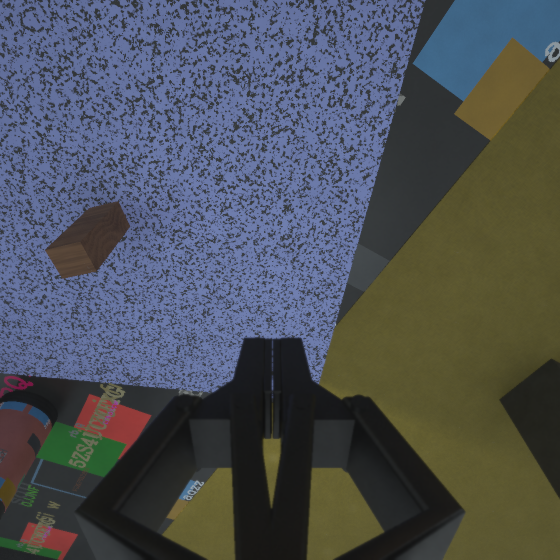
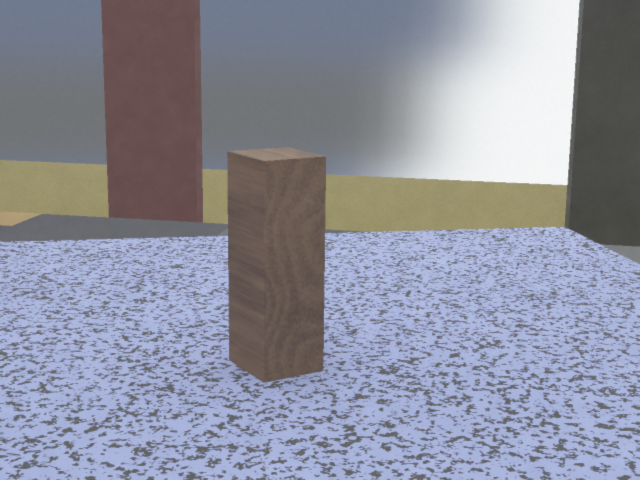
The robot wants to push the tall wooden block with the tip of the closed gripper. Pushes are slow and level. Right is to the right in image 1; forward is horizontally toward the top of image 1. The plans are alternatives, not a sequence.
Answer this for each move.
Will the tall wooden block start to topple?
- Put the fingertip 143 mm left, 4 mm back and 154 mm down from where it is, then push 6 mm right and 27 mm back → Yes.
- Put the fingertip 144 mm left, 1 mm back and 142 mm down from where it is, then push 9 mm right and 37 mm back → Yes.
